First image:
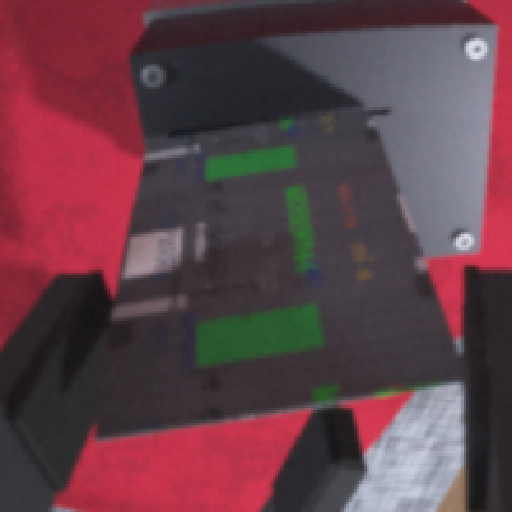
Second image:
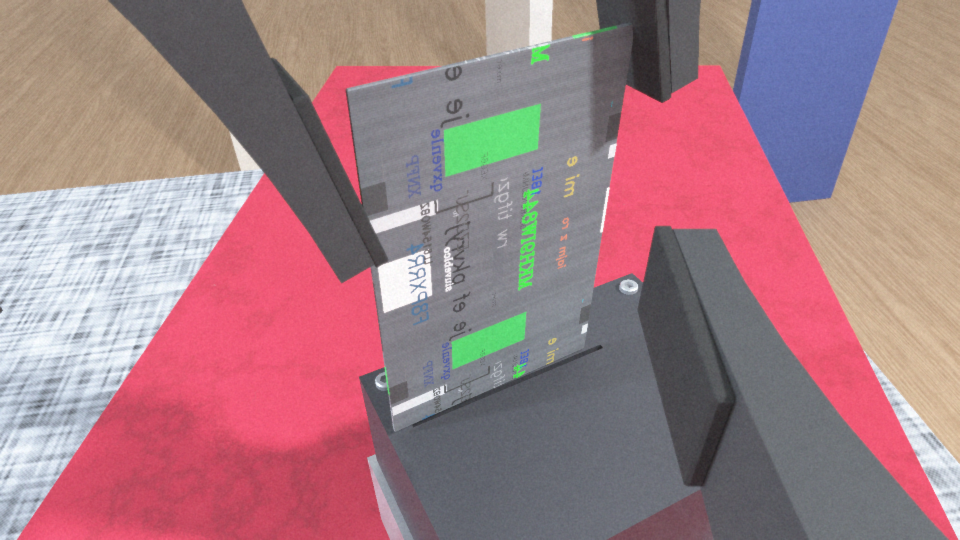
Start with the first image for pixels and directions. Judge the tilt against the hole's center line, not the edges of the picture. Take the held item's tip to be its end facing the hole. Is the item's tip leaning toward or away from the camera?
It's leaning toward the camera.

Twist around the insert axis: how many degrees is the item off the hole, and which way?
2°, counterclockwise

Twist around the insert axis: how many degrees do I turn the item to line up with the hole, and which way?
2°, clockwise

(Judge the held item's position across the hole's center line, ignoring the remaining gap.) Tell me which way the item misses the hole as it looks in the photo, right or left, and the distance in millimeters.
Left, 5.0 millimeters
